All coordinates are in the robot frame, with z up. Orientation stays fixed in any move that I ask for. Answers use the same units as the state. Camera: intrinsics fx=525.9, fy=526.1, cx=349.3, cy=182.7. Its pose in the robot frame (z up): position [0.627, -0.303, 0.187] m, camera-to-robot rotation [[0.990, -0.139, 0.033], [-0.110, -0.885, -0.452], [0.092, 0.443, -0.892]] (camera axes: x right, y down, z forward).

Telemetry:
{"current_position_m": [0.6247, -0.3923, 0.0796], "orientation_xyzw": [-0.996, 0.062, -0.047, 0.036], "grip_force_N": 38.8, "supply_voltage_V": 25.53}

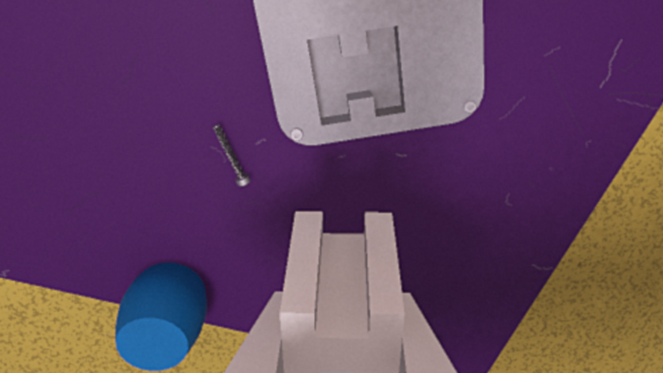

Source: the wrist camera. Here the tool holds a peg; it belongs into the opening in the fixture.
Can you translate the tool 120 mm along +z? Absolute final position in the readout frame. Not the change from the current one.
[0.6247, -0.3923, 0.1996]
